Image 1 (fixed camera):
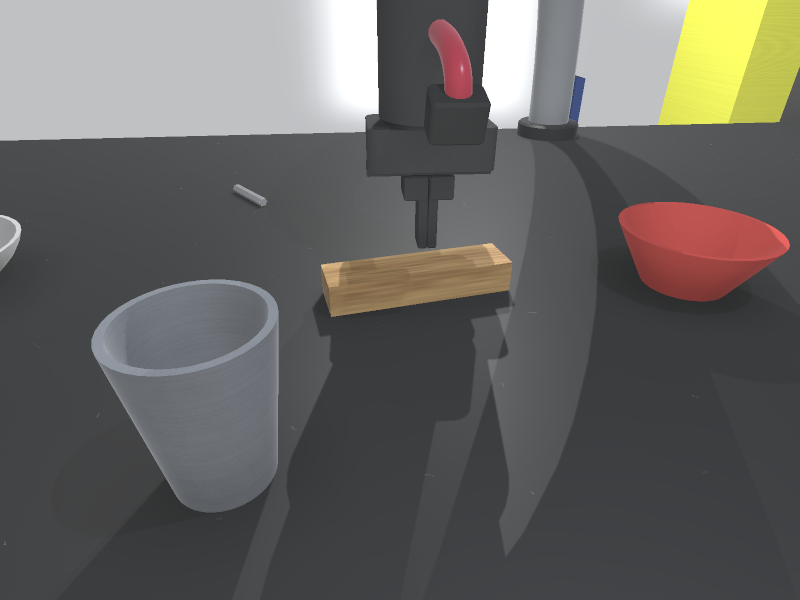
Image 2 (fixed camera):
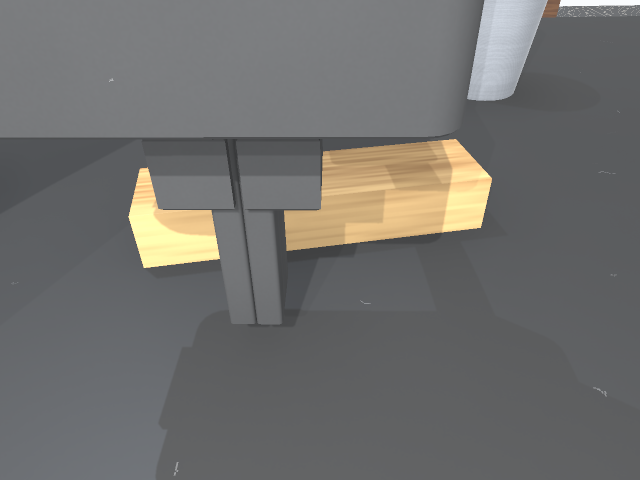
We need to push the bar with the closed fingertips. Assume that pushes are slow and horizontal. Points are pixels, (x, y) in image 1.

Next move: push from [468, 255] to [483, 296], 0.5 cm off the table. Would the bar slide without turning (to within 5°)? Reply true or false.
false
